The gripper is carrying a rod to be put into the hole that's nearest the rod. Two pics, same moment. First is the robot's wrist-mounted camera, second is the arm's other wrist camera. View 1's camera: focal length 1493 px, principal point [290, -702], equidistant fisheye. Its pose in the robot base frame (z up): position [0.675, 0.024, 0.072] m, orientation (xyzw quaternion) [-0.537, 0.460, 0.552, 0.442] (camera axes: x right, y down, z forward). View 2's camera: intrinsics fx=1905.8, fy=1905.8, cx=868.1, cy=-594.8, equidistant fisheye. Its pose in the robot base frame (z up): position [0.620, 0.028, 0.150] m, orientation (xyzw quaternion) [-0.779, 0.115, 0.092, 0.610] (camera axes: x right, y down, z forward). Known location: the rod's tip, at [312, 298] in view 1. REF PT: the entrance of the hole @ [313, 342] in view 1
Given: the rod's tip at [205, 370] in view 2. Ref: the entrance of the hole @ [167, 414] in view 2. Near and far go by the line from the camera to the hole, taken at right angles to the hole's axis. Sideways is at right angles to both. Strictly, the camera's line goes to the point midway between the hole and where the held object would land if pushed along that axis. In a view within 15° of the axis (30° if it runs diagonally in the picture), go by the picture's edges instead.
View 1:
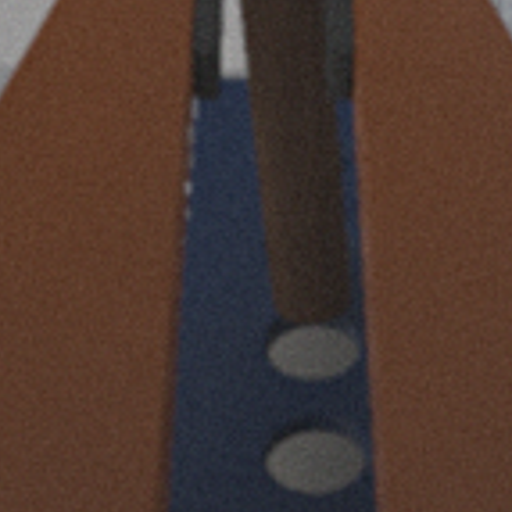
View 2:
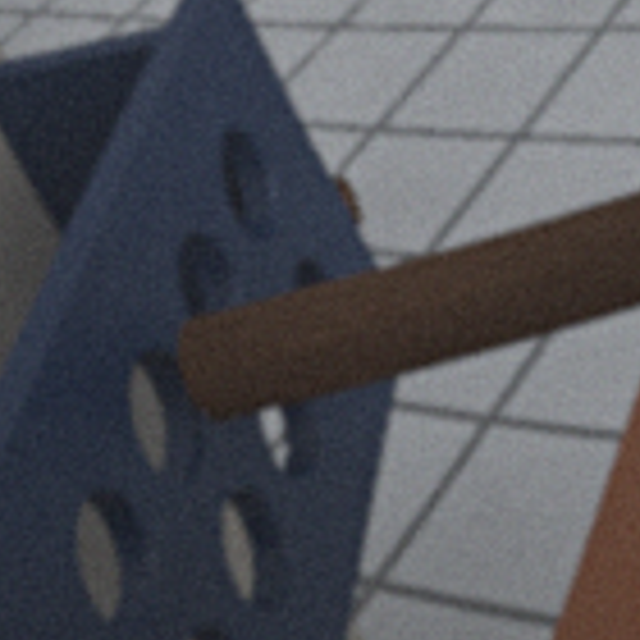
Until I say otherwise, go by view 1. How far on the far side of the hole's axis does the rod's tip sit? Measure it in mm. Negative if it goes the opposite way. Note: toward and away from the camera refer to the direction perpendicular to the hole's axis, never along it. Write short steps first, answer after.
View 1: tip at [312, 298], hole at [313, 342]
View 2: tip at [205, 370], hole at [167, 414]
Let g be the gap along the axis, d the offset away from view 1's camera, and s the offset to the right in view 1
s ≈ 0.1 mm
In view 1 it looks 4.6 mm out along the axis: 0.63 g + 0.78 d = 4.6
In view 2 it looks 3.3 mm out along the axis: 0.88 g + 0.37 d + 0.3 s = 3.3
Solving: g = 1.9 mm, d = 4.4 mm
=> 4.4

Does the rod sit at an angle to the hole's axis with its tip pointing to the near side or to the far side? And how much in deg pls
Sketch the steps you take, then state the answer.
If it were straight, the rod would be seen about 41° from end-on
It's seen about 45° from end-on
Its back end leans 45 - 41 = 4° to the far side, so its tip points to the near side
=> near side, 4°

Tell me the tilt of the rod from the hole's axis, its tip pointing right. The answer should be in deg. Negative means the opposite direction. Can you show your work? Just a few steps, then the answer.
Tip at [312, 298]
30 mm back along its center line: [289, 69]
If it were straight, that would be at [304, 81]
The difference has a component of 13.9 px left
At about 11.44 px/mm, that's 13.9 / 11.44 = 1.2 mm
Its back end leans asin(1.2 / 30) = 2° that way, so its tip points right
=> 2
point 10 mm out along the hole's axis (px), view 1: [310, 278]
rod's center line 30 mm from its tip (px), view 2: [600, 261]
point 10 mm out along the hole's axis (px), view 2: [296, 394]
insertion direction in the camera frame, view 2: [-0.96, 0.29, 0.00]
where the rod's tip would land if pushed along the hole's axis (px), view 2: [182, 374]
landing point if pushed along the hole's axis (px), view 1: [312, 310]

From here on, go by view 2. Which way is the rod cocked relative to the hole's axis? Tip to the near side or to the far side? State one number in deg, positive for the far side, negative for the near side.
-1
